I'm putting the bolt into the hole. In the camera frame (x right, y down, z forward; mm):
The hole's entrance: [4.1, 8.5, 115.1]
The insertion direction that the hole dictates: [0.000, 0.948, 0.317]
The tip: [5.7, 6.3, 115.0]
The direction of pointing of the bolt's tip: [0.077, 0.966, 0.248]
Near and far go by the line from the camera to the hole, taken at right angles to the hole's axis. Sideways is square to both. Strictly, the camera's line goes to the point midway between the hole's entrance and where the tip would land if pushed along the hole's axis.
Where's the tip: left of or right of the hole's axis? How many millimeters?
1.5 mm right
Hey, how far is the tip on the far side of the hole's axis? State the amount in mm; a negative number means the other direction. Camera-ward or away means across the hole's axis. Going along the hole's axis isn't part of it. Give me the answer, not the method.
0.6
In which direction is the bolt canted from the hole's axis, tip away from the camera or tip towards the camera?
towards
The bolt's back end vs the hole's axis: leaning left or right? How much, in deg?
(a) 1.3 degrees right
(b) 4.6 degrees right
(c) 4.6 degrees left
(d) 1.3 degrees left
c
